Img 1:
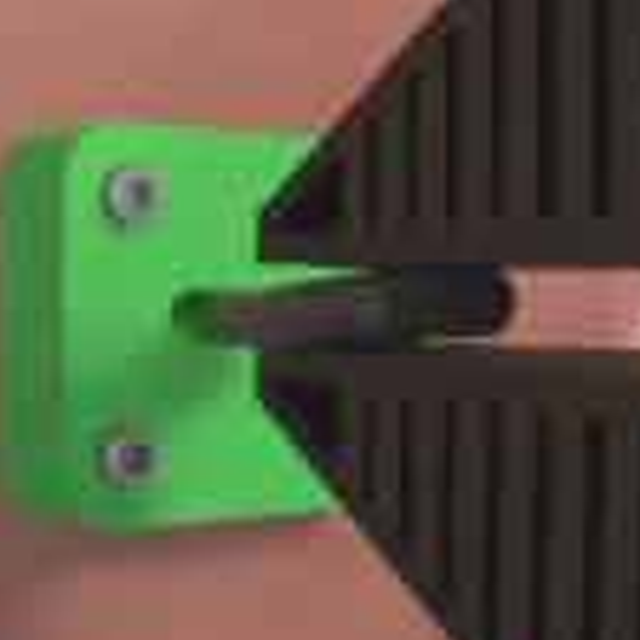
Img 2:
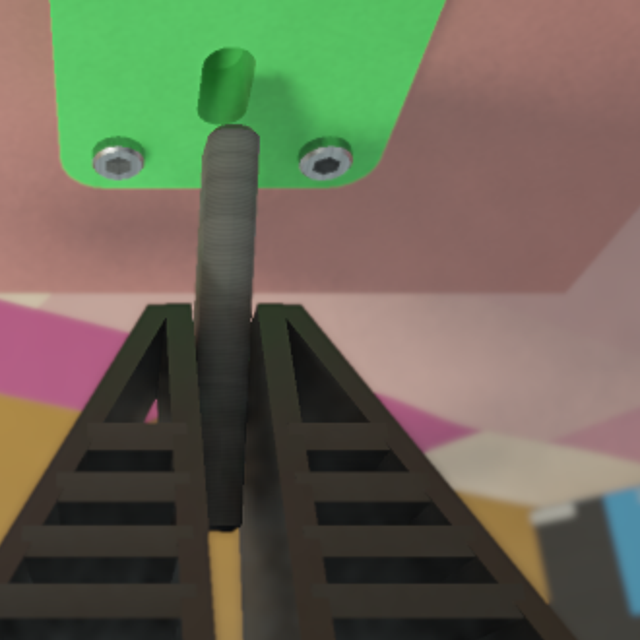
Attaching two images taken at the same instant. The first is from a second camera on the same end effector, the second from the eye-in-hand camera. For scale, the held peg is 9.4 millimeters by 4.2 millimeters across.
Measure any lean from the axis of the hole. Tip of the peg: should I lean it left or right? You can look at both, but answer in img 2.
Left.

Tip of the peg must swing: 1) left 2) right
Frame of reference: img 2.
1

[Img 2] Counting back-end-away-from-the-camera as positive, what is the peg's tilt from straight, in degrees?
20 degrees

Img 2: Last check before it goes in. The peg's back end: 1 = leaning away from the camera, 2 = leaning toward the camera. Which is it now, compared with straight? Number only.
1
